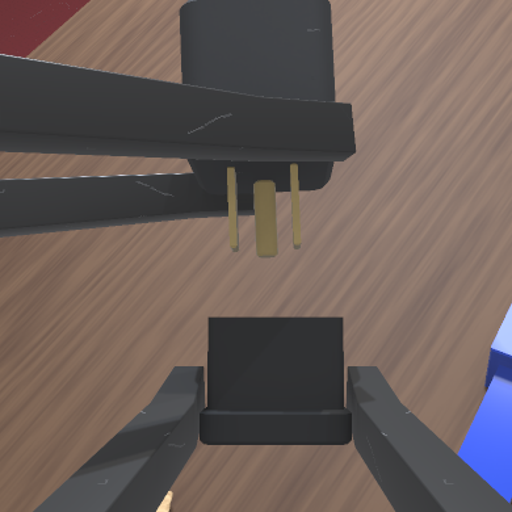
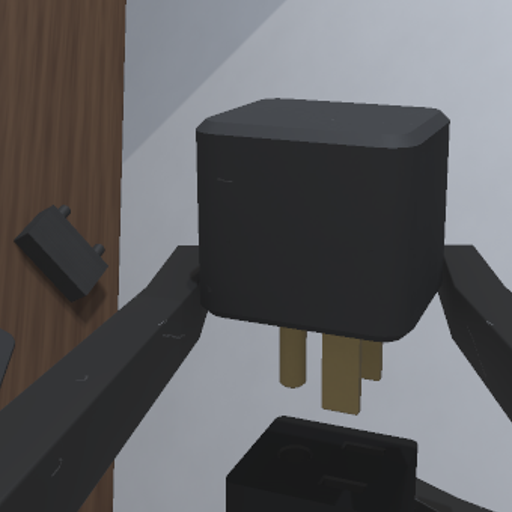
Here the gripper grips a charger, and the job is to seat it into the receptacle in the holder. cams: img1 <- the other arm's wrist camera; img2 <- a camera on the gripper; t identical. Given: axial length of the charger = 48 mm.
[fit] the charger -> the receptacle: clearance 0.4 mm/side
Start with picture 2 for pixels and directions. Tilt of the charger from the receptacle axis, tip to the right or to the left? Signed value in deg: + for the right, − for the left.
1
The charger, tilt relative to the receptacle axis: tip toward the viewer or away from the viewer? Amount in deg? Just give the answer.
2 deg away
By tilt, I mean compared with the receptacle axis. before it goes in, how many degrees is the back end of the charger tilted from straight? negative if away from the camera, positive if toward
+2°
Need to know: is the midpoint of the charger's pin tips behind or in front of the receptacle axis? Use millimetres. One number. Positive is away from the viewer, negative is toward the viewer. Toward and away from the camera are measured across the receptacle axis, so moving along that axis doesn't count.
-2
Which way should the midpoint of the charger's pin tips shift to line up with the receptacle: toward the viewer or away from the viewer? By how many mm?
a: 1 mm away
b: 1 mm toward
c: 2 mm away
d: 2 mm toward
c
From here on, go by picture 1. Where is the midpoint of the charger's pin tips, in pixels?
[266, 252]
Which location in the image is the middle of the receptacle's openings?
[275, 321]
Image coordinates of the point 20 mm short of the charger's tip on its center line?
[262, 158]
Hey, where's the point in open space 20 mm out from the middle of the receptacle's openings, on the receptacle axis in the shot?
[275, 226]
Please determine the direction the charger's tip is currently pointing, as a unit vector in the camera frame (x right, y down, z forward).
[0.04, 1.00, -0.07]
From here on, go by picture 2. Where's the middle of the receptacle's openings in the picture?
[325, 460]
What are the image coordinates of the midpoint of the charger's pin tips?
[324, 388]
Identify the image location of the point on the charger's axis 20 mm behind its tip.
[325, 279]
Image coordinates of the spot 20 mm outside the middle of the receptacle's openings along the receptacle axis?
[329, 354]
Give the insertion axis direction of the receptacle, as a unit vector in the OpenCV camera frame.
[-0.03, 0.98, 0.20]
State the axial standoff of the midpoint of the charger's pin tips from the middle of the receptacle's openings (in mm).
14
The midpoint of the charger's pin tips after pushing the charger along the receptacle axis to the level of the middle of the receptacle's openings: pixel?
[322, 465]
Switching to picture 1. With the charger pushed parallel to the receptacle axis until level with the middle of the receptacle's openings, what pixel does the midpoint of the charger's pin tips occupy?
[266, 321]
